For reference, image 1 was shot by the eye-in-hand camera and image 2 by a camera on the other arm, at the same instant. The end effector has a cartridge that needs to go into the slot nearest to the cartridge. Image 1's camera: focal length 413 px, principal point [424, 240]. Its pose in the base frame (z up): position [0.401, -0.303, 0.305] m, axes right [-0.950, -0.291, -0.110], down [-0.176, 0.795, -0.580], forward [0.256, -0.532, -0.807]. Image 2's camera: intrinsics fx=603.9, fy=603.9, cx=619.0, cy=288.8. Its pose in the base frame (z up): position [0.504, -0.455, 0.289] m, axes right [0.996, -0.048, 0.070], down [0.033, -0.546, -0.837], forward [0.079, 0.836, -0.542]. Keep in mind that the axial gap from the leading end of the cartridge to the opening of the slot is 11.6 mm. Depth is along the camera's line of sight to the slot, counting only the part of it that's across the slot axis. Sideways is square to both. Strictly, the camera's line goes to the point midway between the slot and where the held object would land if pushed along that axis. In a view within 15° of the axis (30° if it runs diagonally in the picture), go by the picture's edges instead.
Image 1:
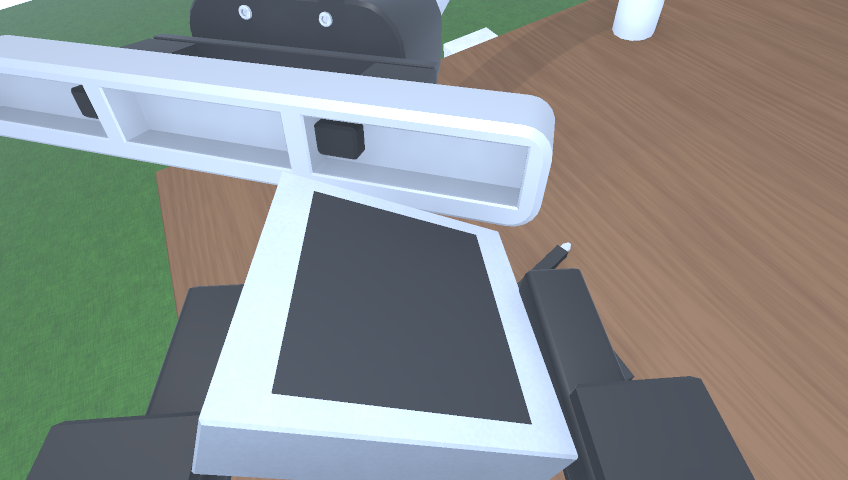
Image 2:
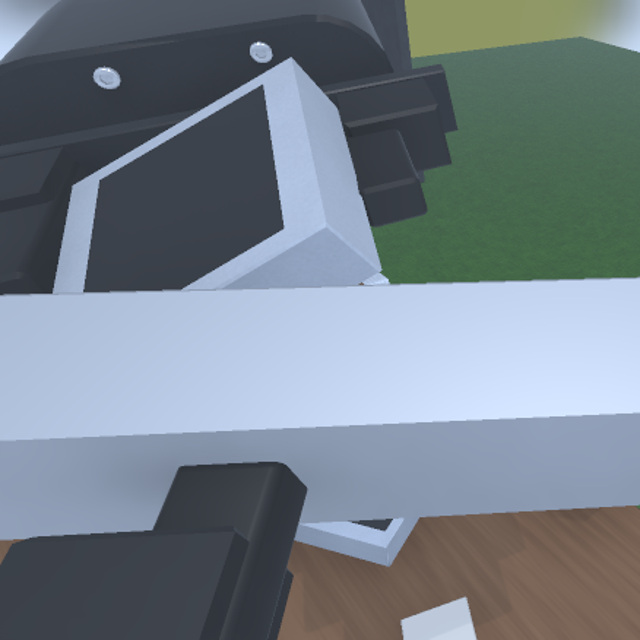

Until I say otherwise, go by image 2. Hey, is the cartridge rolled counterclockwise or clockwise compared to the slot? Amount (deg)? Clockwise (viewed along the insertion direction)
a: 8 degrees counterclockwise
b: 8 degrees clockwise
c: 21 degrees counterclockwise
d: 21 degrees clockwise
d
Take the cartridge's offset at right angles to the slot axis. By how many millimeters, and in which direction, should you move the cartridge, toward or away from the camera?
10 mm toward the camera
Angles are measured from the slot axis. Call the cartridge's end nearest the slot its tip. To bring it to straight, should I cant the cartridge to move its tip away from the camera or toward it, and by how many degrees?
Tip away from the camera, 14°
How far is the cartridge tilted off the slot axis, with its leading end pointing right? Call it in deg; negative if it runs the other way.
16
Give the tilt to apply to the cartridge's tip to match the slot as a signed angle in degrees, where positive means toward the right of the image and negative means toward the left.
-16°
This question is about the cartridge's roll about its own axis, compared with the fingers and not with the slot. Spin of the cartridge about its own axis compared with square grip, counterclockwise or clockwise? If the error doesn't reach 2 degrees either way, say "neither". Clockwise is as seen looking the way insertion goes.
Clockwise
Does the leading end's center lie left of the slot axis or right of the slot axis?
Right
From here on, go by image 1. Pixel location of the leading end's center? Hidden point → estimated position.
[389, 225]
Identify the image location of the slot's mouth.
[408, 162]
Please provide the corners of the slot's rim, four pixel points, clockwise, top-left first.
[302, 116], [528, 148], [516, 208], [311, 173]
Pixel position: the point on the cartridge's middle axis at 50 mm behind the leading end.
[396, 396]
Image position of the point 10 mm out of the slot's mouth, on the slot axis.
[397, 180]
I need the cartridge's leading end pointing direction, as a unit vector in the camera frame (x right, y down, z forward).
[-0.09, -0.64, 0.77]
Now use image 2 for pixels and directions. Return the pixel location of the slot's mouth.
[135, 340]
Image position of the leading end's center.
[217, 331]
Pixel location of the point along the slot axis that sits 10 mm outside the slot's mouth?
[162, 290]
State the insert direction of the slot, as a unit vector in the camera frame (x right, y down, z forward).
[0.07, 0.76, -0.64]
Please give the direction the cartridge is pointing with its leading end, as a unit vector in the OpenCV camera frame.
[0.42, 0.70, -0.58]
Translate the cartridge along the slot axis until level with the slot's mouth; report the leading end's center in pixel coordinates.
[193, 385]
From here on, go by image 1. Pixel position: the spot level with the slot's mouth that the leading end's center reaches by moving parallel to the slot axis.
[402, 203]
